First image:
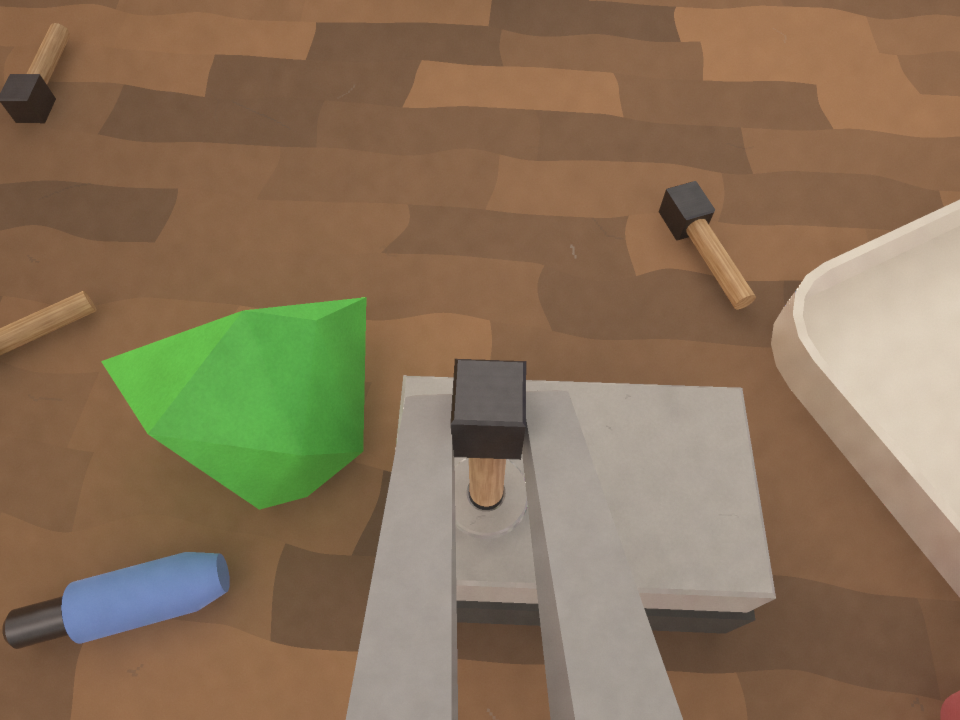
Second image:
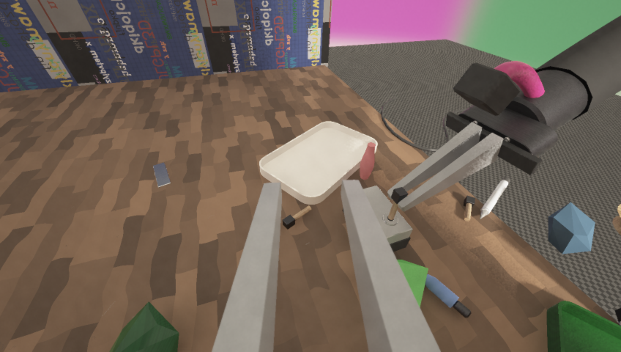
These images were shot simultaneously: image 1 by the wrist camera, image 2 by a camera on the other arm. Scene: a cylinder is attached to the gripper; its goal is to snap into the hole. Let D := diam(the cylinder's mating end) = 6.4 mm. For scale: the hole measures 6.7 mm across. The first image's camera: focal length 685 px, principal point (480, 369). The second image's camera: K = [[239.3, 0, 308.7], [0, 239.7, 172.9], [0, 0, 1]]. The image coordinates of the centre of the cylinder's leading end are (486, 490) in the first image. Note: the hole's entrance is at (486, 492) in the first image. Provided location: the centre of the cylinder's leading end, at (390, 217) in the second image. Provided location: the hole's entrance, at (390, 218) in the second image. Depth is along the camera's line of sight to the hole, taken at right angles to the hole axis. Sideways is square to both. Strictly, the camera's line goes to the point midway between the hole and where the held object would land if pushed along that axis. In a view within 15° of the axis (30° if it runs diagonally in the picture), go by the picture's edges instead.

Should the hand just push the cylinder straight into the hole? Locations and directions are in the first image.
Yes. It's lined up and straight, so slide it straight in.
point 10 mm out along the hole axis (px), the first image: (486, 474)
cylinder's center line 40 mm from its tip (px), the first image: (489, 396)
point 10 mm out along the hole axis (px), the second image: (392, 212)
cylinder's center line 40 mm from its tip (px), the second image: (400, 192)
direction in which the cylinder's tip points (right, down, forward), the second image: [-0.02, 0.75, 0.66]
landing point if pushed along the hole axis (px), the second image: (390, 218)
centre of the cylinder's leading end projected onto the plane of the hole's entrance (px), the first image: (486, 492)
